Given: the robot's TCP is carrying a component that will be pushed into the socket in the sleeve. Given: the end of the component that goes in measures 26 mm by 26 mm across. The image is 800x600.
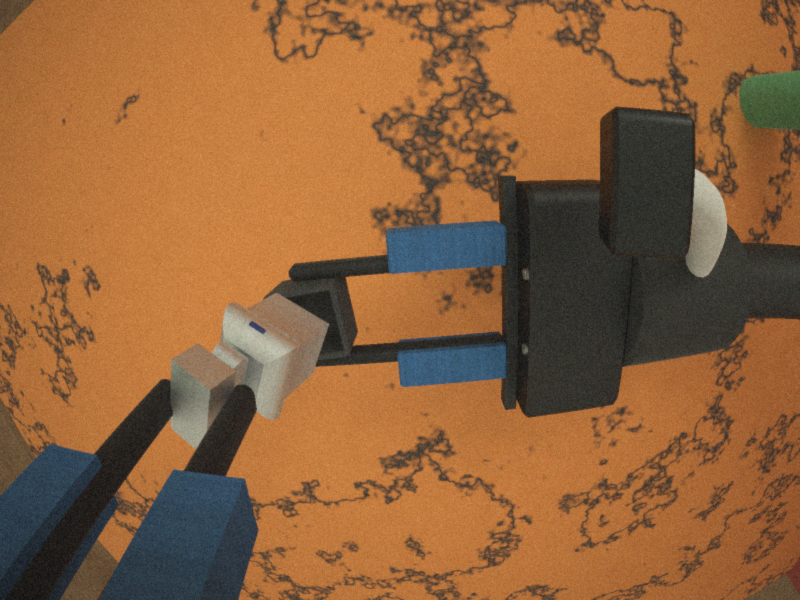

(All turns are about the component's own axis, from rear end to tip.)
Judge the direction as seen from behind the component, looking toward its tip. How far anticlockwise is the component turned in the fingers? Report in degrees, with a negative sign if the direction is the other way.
-21
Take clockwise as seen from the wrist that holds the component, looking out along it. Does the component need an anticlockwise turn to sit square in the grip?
yes
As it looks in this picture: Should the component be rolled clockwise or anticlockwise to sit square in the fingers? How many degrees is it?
anticlockwise, 21 degrees
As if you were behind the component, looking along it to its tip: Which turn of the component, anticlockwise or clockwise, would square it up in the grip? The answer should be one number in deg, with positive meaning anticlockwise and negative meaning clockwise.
21
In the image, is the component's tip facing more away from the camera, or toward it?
away
